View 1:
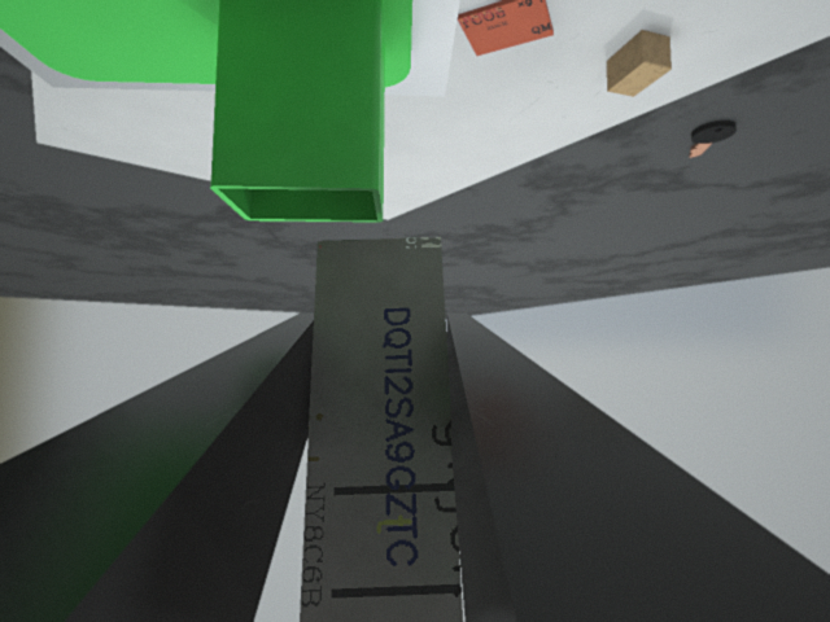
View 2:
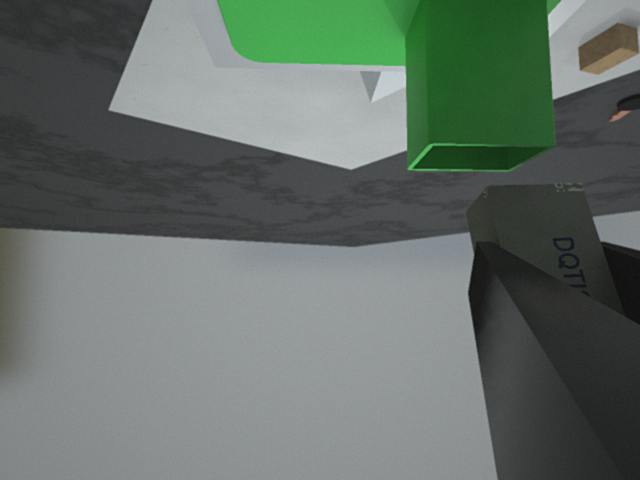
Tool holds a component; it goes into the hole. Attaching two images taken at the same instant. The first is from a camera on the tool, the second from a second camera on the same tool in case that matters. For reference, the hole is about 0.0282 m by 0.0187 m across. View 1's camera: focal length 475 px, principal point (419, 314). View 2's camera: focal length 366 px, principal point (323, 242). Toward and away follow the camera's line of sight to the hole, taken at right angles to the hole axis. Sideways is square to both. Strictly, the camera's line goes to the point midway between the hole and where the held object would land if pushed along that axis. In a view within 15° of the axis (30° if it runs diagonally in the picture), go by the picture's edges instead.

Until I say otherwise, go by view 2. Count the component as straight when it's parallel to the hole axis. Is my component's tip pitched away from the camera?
Yes.

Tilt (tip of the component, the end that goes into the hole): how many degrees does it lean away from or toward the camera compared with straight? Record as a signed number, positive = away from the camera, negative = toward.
13°

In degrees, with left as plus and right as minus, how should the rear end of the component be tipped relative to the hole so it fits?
+9°

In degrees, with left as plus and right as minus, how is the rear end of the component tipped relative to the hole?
-9°

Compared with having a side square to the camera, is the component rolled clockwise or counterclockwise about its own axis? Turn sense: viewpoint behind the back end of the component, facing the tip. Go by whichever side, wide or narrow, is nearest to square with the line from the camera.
Clockwise

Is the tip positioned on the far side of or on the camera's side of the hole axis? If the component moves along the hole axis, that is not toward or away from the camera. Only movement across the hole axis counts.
Far side

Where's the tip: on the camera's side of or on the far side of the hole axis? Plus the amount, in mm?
13 mm to the far side
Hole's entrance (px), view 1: (305, 206)
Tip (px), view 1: (382, 255)
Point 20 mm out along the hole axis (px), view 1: (302, 303)
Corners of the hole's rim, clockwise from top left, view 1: (217, 188), (372, 190), (377, 220), (250, 218)
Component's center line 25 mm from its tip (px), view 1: (383, 368)
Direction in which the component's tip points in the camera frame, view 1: [-0.04, -0.93, 0.36]
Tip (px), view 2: (519, 197)
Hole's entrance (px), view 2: (474, 159)
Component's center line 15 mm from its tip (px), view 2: (532, 247)
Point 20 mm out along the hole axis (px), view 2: (477, 234)
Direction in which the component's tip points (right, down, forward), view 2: [-0.04, -0.93, 0.36]
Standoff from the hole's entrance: 9 mm
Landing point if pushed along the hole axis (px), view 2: (517, 167)
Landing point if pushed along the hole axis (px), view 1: (382, 216)
